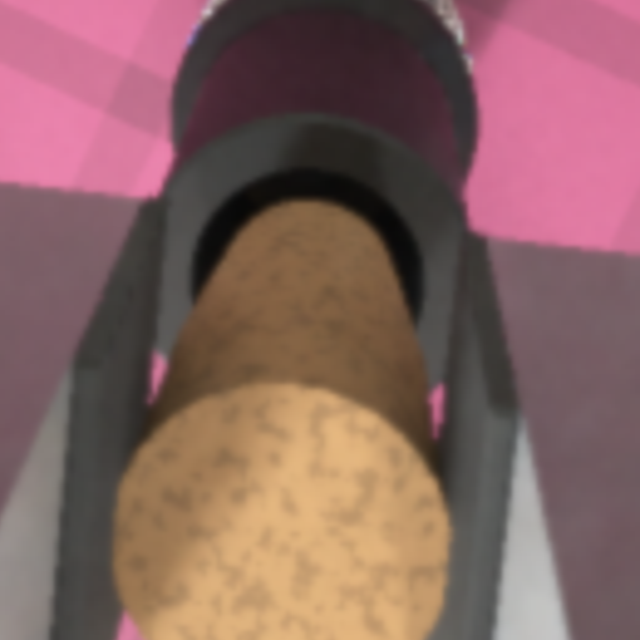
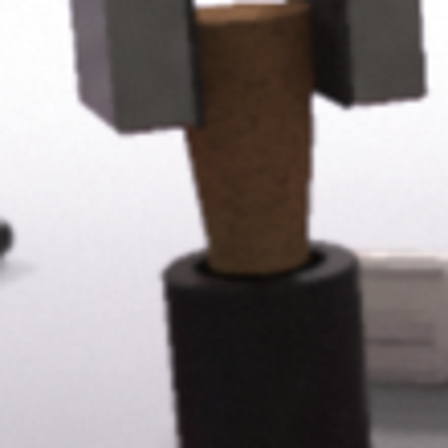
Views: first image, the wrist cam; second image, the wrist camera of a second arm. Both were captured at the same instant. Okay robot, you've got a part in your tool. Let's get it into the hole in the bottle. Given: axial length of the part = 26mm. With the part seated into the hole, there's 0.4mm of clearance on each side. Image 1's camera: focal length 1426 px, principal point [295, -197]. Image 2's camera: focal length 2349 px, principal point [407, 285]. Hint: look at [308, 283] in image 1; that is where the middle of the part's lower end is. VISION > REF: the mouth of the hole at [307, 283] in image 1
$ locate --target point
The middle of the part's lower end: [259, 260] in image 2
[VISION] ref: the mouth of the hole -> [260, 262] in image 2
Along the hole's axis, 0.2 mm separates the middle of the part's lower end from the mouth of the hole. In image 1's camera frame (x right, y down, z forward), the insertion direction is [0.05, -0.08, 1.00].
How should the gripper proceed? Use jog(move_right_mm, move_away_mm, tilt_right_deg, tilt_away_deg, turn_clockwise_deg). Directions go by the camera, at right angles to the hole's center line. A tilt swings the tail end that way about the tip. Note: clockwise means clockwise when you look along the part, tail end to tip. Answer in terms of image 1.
jog(-0.1, 0.1, 0, 0, 0)
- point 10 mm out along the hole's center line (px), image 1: [298, 364]
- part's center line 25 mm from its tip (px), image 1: [280, 541]
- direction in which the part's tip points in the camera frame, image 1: [0.05, -0.09, 0.99]
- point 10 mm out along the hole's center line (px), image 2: [252, 165]
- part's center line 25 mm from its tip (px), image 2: [240, 15]
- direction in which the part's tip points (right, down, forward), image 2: [0.06, 0.96, 0.26]
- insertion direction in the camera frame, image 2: [0.06, 0.96, 0.26]
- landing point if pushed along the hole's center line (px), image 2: [259, 262]
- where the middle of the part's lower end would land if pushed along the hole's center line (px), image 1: [308, 282]
